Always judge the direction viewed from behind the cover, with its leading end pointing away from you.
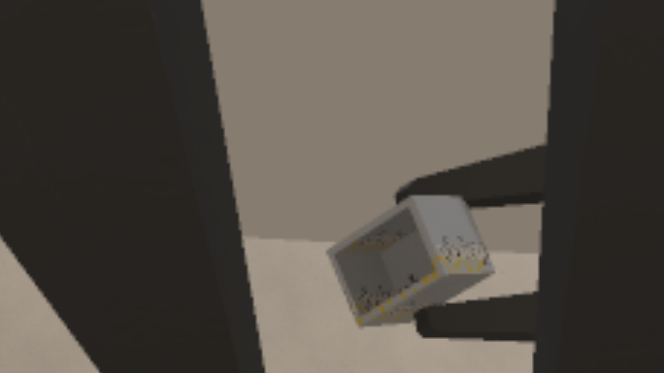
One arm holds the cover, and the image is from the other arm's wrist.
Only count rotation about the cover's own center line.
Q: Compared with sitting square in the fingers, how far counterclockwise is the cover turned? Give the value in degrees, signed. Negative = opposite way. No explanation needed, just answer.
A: -15
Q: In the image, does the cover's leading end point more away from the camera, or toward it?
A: Toward
